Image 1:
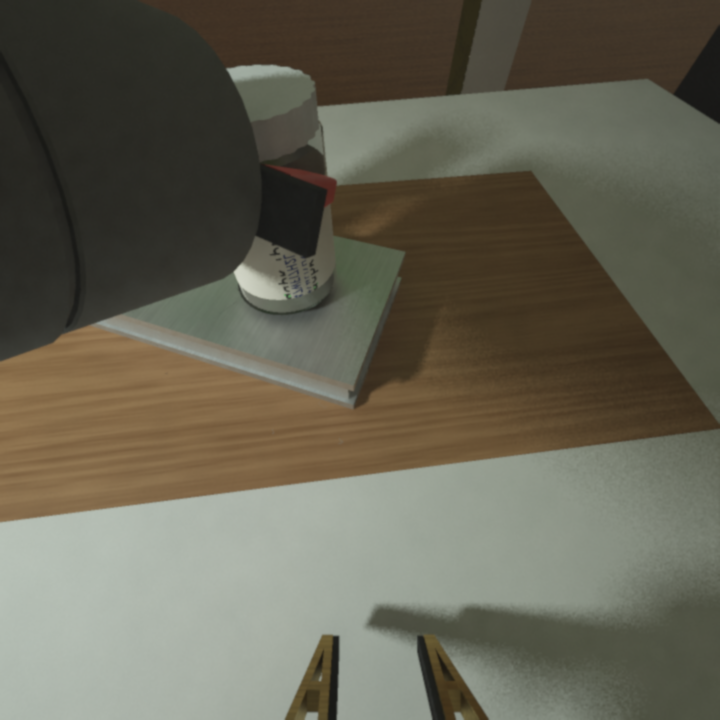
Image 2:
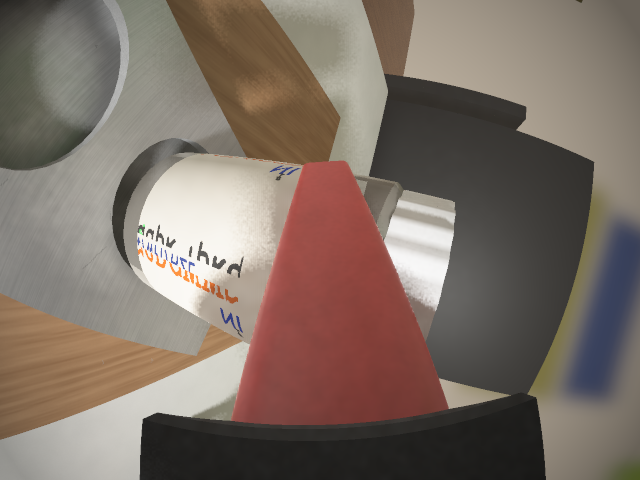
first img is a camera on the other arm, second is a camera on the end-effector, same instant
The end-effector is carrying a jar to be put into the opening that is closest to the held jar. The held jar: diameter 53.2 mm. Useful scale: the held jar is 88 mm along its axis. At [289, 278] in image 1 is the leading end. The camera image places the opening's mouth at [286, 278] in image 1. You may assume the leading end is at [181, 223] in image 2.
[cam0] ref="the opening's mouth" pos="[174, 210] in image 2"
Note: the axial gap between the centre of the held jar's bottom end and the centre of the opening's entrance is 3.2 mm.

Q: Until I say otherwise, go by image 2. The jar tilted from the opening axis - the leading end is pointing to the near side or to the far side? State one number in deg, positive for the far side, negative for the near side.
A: 2
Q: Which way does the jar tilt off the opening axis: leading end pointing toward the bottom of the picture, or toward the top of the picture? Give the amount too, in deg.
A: 1° down
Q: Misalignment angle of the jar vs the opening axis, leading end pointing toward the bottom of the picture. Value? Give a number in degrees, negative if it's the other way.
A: 1
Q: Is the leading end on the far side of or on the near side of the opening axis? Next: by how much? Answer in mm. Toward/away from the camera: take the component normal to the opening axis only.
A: 2.8 mm to the far side
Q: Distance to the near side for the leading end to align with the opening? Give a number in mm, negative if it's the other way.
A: 2.8
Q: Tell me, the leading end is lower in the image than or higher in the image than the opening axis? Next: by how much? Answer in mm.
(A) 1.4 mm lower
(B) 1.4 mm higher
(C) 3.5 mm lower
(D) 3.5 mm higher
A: C
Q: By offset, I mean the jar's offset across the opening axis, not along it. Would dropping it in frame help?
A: No
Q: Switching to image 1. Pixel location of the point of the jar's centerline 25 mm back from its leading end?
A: [280, 241]
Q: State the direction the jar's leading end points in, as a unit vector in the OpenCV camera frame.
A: [0.04, 0.55, 0.83]
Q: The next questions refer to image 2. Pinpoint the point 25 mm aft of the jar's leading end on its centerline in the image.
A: [229, 239]
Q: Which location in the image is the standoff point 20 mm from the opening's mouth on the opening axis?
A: [210, 222]
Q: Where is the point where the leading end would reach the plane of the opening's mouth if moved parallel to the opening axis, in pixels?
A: [176, 221]
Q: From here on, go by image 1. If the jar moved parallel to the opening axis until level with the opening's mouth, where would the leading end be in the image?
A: [290, 282]
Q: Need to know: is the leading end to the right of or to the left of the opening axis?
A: Right
